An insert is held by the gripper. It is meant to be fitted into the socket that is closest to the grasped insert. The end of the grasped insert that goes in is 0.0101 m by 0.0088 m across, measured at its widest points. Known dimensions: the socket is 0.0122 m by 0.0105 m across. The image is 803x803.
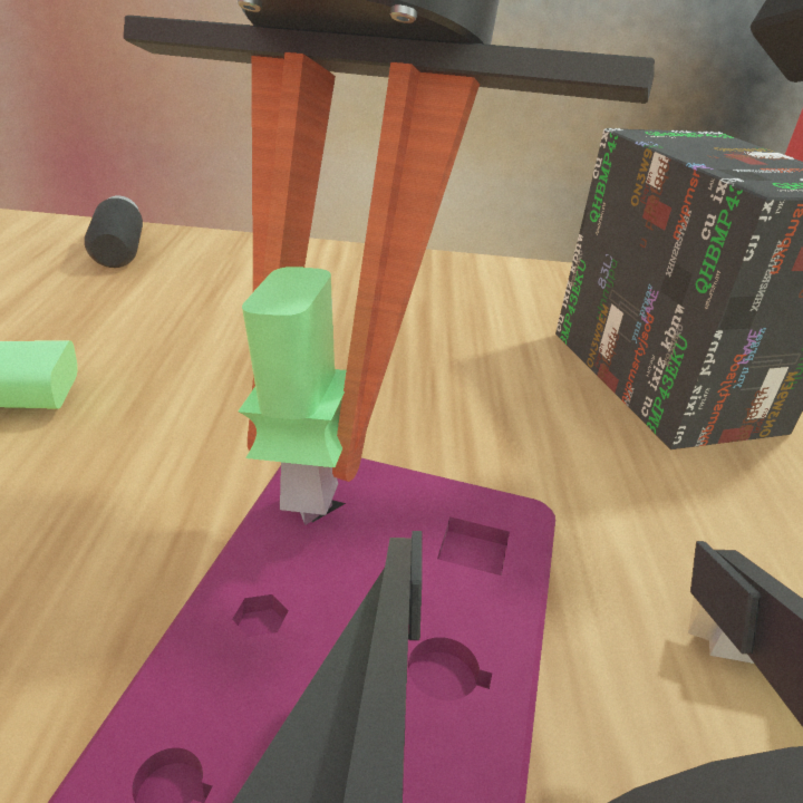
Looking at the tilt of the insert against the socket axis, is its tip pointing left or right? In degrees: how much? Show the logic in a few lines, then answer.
Tip at (311, 511)
50 mm back along its center line: (294, 347)
If it were straight, that would be at (314, 349)
The difference has a component of 20.1 px left
At about 4.37 px/mm, that's 20.1 / 4.37 = 4.6 mm
Its top leans asin(4.6 / 50) = 5° that way, so its tip points right
Answer: 5° right

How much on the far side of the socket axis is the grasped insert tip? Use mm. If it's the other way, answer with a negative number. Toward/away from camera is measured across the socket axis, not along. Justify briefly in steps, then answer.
Tip at (311, 511), socket at (321, 506)
Gap along the axis ≈ 0.6 mm
Pushed straight in, it lands at (311, 513)
Its miss has a component of 7.2 px closer to the camera
Scale that way ≈ 2.5 px/mm
Offset = 7.2 / 2.5 = 2.9 mm
Answer: -2.9

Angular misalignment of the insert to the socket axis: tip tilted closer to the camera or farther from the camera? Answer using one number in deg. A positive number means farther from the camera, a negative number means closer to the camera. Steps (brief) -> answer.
If it were straight, the insert would be seen about 47° from end-on
It's seen about 49° from end-on
Its top leans 49 - 47 = 2° farther from the camera, so its tip points closer to the camera
Answer: -2

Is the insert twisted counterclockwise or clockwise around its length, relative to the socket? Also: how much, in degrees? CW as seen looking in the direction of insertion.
5° counterclockwise

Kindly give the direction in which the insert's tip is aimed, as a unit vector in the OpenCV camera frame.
[0.01, 0.85, 0.53]

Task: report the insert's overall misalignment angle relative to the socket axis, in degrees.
5
